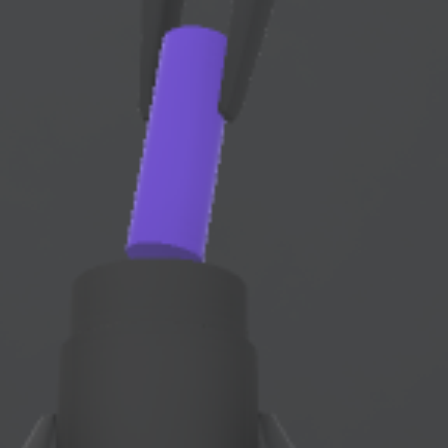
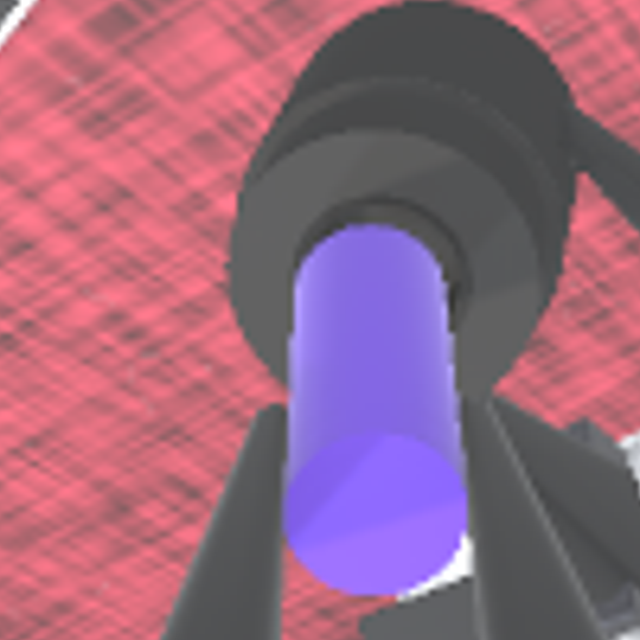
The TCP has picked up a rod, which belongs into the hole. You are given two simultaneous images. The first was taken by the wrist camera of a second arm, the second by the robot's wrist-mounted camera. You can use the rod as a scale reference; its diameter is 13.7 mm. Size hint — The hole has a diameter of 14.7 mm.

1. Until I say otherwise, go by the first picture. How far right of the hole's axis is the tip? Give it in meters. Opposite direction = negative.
0.0008

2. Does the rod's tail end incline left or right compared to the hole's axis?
Right

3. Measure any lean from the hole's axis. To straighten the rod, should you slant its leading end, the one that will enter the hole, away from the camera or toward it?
toward
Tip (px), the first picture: (164, 257)
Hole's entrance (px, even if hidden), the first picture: (159, 292)
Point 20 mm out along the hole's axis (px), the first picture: (160, 188)
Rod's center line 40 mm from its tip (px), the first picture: (197, 56)
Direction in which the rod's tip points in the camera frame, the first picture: [-0.15, 0.96, -0.25]
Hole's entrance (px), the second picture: (382, 281)
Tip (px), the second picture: (370, 295)
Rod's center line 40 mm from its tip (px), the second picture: (376, 503)
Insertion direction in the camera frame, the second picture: [0.12, -0.38, 0.92]
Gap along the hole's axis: 0.0074 m
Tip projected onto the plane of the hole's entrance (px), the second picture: (381, 264)
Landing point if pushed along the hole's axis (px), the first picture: (163, 295)
